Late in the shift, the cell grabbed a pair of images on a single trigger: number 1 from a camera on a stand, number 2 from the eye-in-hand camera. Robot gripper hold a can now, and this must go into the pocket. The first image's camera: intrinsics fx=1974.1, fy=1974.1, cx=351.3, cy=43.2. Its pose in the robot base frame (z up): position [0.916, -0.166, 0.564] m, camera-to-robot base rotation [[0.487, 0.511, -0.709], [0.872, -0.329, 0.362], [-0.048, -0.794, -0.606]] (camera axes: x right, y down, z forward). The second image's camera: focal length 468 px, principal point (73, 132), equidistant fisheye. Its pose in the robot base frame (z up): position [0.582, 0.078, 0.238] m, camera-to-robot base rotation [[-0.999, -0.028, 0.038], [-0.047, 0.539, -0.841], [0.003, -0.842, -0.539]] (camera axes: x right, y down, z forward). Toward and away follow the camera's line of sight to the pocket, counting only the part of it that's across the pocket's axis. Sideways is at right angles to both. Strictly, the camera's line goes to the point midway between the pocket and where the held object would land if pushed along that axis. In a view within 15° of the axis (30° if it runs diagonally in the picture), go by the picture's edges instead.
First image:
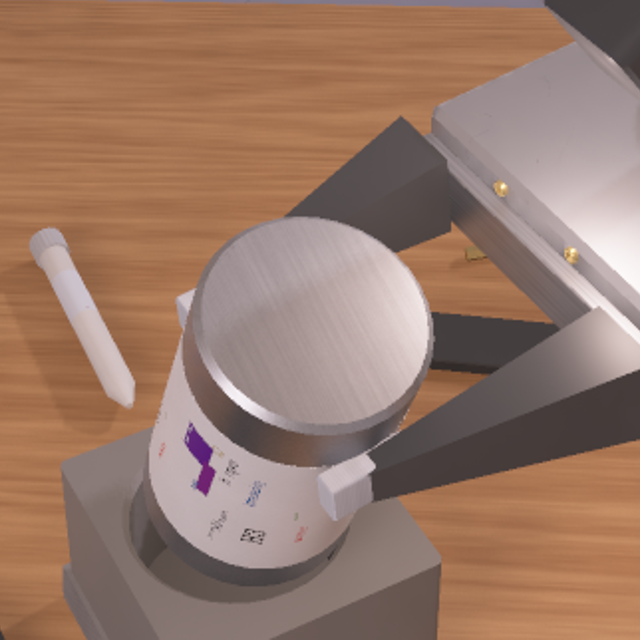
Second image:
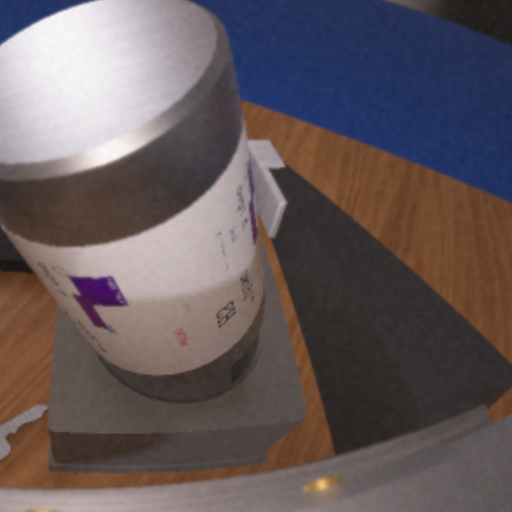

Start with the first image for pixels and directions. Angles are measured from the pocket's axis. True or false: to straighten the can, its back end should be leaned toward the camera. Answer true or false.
false

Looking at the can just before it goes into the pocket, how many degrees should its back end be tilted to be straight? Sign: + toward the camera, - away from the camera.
-18°

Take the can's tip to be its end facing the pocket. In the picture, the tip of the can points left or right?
left

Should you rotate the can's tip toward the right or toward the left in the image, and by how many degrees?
Toward the right, 10°

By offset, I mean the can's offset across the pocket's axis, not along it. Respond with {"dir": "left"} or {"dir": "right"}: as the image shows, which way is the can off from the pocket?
{"dir": "right"}

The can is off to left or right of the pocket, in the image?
Right

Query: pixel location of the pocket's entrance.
(236, 510)

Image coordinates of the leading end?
(248, 486)

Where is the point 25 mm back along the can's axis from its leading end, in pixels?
(262, 450)

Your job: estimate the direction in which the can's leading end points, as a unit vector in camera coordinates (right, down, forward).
[-0.21, 0.59, 0.78]

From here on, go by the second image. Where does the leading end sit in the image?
(176, 307)

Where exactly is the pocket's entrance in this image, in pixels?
(178, 319)

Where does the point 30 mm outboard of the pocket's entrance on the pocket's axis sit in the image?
(193, 274)

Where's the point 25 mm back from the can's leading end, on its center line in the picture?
(161, 270)

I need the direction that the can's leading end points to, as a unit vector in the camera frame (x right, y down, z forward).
[0.35, 0.74, 0.57]

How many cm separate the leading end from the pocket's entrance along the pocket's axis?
1.3 cm

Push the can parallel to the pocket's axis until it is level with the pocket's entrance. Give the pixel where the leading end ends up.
(170, 325)

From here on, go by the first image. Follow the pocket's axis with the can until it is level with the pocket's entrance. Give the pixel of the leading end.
(249, 515)

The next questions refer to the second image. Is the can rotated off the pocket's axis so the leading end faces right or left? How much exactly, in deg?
19° right
